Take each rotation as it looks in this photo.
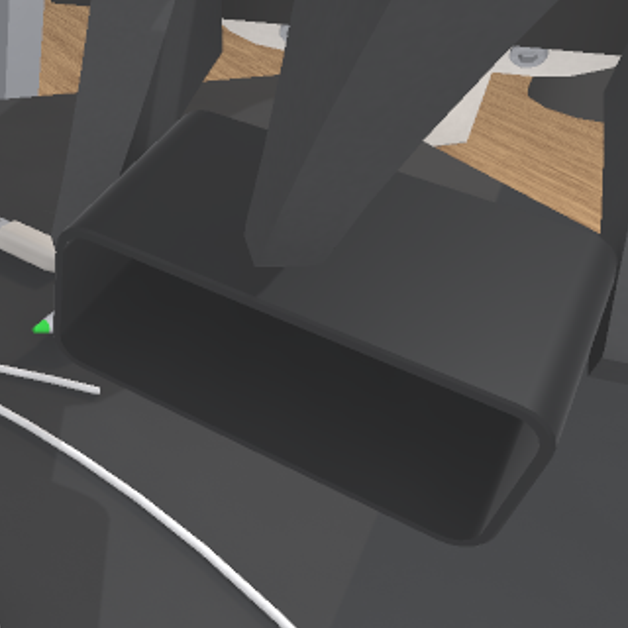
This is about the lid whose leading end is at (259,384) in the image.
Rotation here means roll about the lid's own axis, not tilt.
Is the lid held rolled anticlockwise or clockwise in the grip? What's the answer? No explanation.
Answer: clockwise
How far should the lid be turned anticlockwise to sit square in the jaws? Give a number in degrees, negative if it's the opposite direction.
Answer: 5
